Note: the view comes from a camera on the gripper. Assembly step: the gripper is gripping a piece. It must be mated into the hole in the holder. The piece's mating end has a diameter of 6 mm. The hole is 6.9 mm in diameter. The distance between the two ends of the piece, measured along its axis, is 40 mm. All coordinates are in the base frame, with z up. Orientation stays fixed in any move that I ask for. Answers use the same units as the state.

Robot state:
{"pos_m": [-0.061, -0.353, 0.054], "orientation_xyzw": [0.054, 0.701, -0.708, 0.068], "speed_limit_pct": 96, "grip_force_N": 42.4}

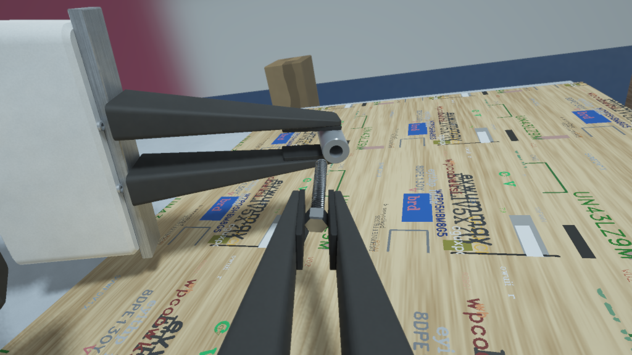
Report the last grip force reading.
42.4 N
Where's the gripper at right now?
[-0.061, -0.353, 0.054]
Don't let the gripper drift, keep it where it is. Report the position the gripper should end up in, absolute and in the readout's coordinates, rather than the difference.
[-0.061, -0.353, 0.054]
